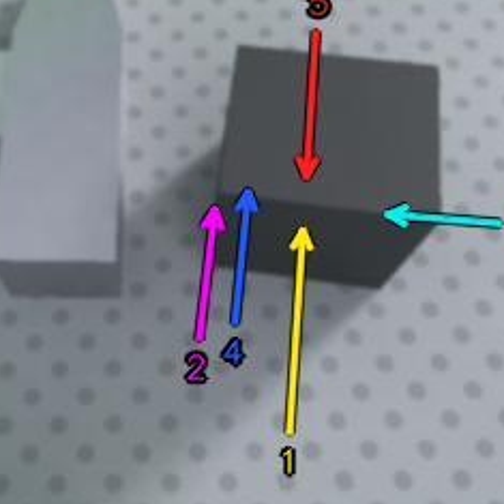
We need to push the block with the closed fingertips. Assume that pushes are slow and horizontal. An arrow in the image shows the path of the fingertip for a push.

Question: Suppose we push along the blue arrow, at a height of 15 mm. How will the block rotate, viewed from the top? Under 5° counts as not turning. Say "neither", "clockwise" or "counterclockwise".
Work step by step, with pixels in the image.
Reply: The push goes from (234, 323) to (248, 191).
In the image, it goes mostly up.
The center of mass is at (312, 174). Projected to the push's height, it's at (306, 188).
The push's line passes left of the center of mass.
Pushing up, left of the center of mass, turns it clockwise.
Answer: clockwise
